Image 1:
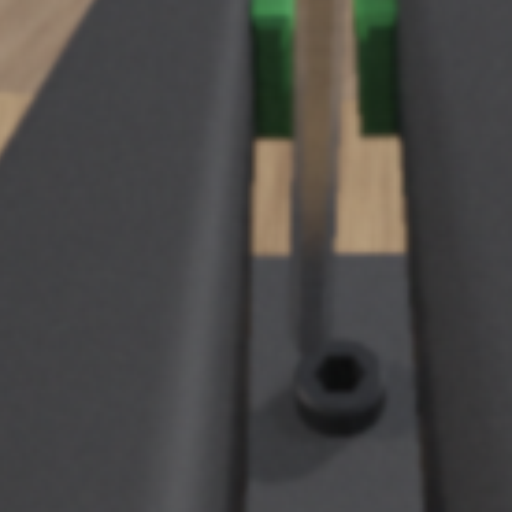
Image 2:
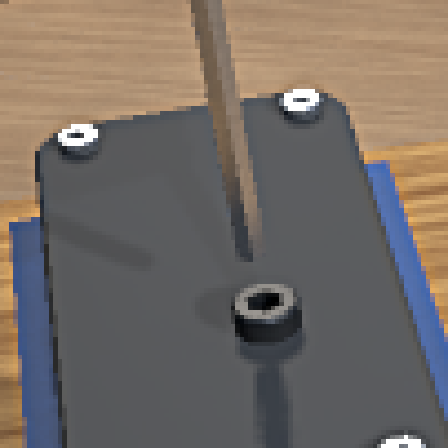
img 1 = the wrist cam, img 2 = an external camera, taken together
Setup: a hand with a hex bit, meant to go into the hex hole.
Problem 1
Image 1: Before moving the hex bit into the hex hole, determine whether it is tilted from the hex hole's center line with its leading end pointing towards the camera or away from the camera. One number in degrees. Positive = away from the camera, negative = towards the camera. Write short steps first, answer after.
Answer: If it were straight, the hex bit would be seen about 39° from end-on
It's seen about 38° from end-on
Its top leans 39 - 38 = 1° towards the camera, so its leading end points away from the camera
Answer: 1

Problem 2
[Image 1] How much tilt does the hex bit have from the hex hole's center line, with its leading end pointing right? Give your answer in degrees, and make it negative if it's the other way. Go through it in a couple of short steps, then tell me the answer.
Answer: Leading end at (309, 338)
30 mm back along its center line: (318, 48)
If it were straight, that would be at (299, 41)
The difference has a component of 18.9 px right
At about 15.05 px/mm, that's 18.9 / 15.05 = 1.3 mm
Its top leans asin(1.3 / 30) = 2° that way, so its leading end points left
Answer: -2

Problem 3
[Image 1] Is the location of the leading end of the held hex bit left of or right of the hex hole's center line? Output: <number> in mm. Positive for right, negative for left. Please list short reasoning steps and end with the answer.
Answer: Leading end at (309, 338), hex hole at (339, 373)
Gap along the axis ≈ 4.8 mm
Pushed straight in, it lands at (311, 379)
Its miss has a component of 28.7 px left
Scale that way ≈ 12.96 px/mm
Offset = 28.7 / 12.96 = 2.2 mm
Answer: -2.2
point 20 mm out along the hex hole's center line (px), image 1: (335, 191)
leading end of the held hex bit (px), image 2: (251, 253)
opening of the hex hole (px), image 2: (264, 301)
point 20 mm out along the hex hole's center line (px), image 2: (240, 138)
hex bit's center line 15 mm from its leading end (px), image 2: (229, 134)
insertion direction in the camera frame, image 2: [0.06, 0.78, 0.62]
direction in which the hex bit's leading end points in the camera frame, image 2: [0.07, 0.75, 0.66]
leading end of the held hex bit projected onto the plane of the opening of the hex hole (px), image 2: (257, 290)

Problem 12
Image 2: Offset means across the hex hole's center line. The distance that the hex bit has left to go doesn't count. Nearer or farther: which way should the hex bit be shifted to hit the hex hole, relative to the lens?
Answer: Nearer

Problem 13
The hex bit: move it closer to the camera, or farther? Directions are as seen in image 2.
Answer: Closer
